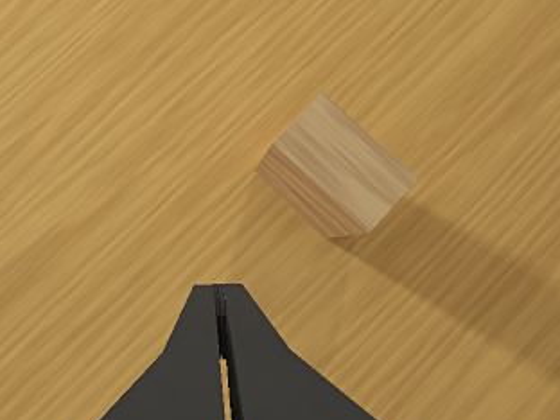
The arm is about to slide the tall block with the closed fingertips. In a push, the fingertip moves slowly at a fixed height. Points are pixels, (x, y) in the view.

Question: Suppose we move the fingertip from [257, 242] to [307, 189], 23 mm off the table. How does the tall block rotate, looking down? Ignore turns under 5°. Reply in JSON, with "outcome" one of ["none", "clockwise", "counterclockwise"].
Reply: {"outcome": "none"}
